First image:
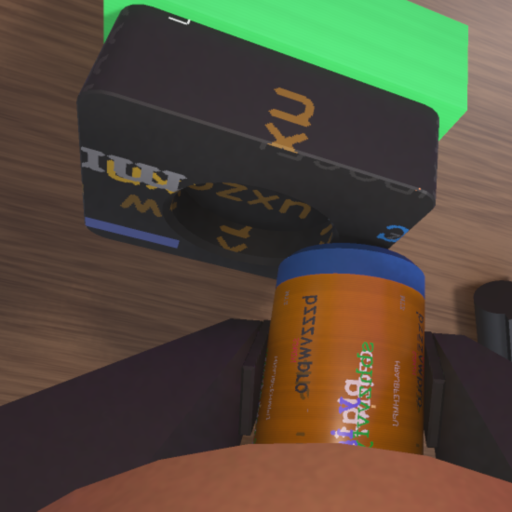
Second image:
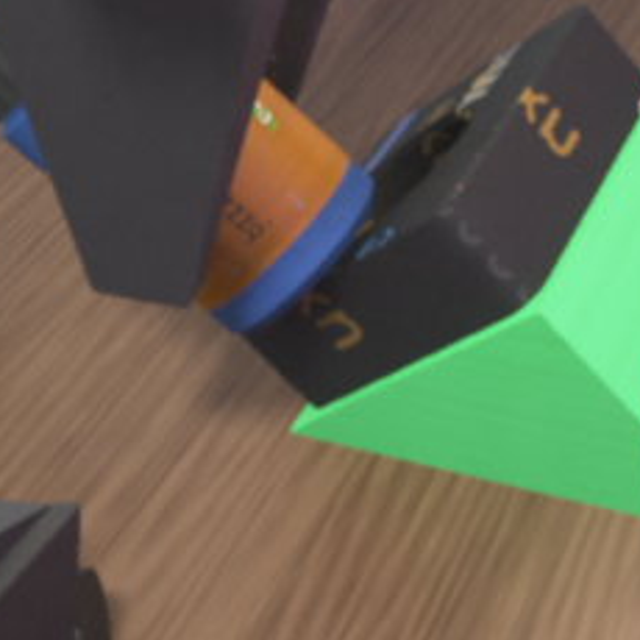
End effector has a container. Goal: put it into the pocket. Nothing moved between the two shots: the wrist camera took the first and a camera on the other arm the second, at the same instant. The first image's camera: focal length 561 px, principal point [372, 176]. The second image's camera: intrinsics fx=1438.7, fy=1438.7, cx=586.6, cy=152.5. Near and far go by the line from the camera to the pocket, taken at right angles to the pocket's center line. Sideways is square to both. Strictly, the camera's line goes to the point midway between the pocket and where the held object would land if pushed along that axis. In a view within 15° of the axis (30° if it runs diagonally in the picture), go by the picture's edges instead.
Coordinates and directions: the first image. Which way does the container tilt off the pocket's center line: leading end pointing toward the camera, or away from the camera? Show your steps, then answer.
If it were straight, the container would be seen about 67° from end-on
It's seen about 70° from end-on
Its rear end leans 70 - 67 = 3° away from the camera, so its leading end points toward the camera
Answer: Toward
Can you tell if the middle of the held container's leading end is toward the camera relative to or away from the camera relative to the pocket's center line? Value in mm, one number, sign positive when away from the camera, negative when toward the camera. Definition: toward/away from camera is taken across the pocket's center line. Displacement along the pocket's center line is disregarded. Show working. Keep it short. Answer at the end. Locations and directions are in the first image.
The first image: leading end at [352, 267], pocket at [252, 229]
The second image: leading end at [309, 261], pocket at [390, 180]
Let g be the gap along the axis, d the offset away from the first image's camera, and s the offset to the right in the first image
s ≈ 23.1 mm
In the first image it looks 3.6 mm out along the axis: 0.91 g + 0.42 d - 0.04 s = 3.6
In the second image it looks -18.1 mm across the axis (right is positive): -0.83 d - 0.55 s = -18.1
Solving: g = 2.0 mm, d = 6.5 mm
Answer: 6.5
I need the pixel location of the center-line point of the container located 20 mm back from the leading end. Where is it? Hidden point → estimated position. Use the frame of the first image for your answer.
[345, 359]
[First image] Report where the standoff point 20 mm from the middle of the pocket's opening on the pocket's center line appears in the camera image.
[230, 321]
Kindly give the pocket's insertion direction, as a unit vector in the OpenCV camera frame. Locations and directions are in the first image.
[0.10, -0.84, 0.54]
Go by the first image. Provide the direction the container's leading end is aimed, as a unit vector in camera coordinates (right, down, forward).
[0.06, -0.87, 0.49]
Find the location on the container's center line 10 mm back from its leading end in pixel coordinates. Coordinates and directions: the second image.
[263, 220]
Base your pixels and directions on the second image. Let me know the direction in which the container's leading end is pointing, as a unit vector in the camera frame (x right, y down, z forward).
[0.68, 0.68, 0.29]
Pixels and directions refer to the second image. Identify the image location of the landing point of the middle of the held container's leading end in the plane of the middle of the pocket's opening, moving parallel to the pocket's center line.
[318, 271]
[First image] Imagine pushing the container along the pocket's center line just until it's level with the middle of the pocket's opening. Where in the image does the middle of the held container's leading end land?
[353, 259]
